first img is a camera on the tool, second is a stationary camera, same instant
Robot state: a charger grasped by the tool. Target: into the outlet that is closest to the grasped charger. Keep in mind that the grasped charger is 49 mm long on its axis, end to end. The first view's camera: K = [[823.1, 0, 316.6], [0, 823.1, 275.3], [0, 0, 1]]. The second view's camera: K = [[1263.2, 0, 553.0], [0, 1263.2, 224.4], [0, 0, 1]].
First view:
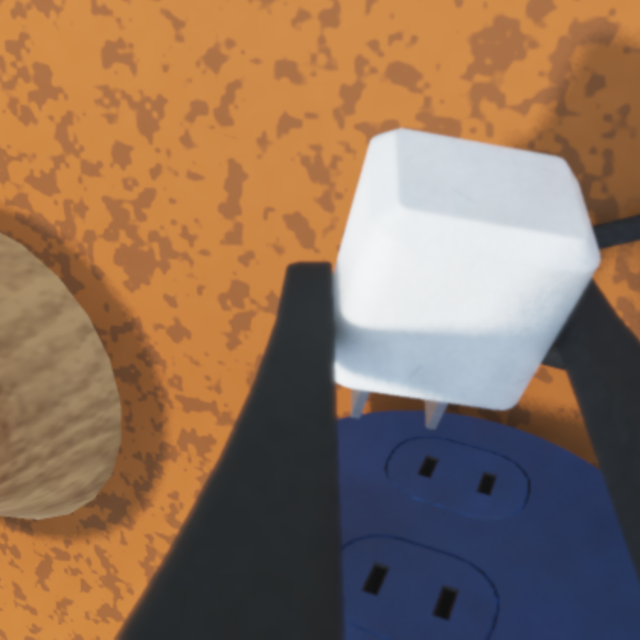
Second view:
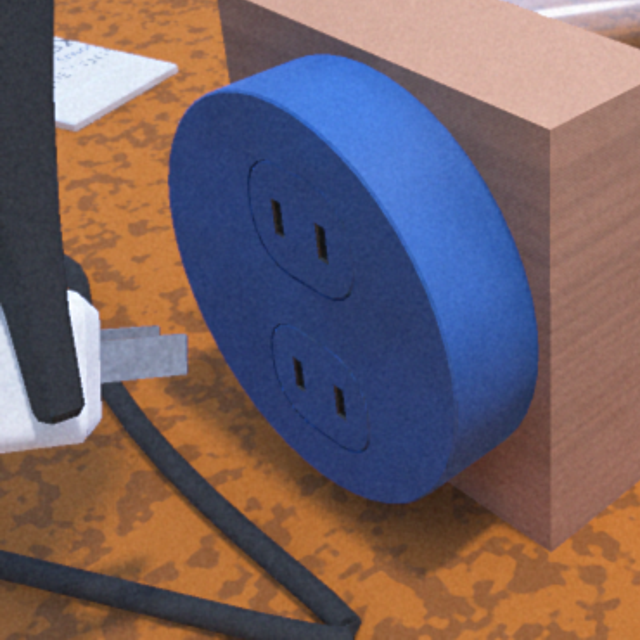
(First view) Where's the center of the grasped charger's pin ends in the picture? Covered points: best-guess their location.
(392, 409)
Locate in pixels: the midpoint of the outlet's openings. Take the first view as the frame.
(410, 590)
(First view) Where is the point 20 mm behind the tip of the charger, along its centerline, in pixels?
(425, 330)
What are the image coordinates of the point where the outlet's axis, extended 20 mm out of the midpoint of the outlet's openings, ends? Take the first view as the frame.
(424, 497)
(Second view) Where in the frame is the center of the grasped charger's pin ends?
(173, 348)
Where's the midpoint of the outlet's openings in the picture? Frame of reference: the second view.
(299, 230)
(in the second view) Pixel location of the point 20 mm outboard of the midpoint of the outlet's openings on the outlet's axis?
(204, 277)
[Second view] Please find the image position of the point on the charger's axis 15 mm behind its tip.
(77, 357)
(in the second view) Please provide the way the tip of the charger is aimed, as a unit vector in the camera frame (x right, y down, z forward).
[0.81, -0.03, 0.59]
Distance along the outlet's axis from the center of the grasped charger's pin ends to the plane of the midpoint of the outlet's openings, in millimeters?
32 mm
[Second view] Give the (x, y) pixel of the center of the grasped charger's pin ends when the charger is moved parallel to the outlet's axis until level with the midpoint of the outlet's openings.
(330, 267)
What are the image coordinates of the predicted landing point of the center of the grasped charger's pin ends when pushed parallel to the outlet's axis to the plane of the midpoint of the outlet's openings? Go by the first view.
(373, 560)
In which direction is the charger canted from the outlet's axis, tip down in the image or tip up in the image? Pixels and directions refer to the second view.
down
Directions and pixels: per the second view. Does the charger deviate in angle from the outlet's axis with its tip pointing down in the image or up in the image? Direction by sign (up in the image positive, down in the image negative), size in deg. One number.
-22
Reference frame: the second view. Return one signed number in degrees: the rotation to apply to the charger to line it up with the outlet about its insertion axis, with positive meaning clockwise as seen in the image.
22
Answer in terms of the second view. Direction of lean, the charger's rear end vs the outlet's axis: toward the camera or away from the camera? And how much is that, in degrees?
away, 1°
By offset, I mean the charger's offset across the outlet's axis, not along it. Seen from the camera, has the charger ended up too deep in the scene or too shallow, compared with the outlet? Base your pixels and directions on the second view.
Too shallow
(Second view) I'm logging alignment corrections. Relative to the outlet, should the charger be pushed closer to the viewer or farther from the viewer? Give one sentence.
It should be pushed farther from the viewer.
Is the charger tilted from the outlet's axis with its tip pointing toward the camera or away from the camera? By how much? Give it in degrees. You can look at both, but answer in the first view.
away, 20°
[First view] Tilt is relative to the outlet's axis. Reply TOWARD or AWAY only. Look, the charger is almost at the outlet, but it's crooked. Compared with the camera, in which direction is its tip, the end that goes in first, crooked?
AWAY
